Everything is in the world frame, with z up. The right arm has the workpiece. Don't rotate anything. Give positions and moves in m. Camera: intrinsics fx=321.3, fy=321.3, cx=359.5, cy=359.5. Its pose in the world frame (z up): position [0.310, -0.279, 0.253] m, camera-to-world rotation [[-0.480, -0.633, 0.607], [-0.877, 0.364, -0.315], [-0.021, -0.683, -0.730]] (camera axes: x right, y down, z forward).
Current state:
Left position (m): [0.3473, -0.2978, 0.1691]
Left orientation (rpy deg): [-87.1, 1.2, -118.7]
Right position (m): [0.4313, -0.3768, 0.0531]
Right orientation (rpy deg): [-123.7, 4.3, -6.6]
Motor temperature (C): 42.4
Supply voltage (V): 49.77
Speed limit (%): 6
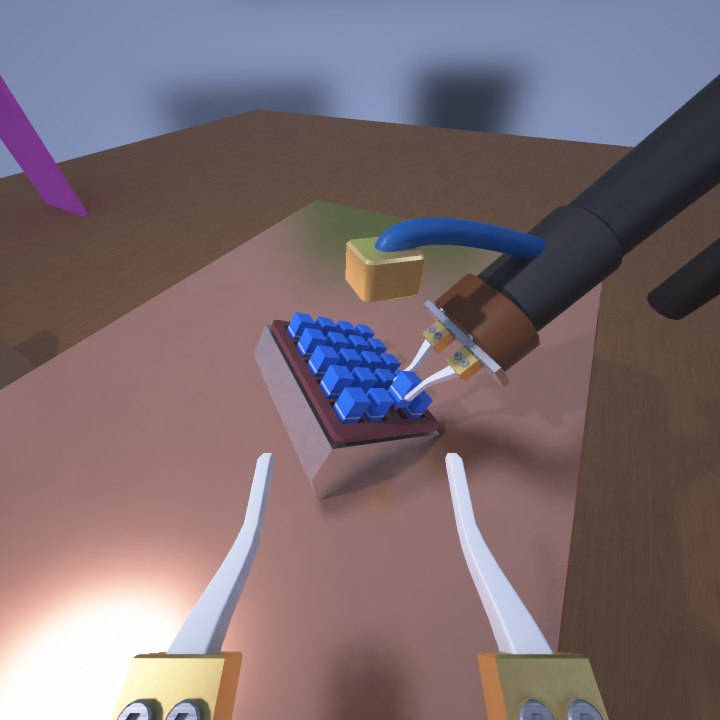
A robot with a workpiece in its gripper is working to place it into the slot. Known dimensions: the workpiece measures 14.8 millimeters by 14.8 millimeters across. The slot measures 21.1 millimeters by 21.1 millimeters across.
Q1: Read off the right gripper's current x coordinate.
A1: 0.4313
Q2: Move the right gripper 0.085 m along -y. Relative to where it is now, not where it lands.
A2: [0.0000, -0.0850, 0.0000]
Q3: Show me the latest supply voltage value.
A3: 49.77 V
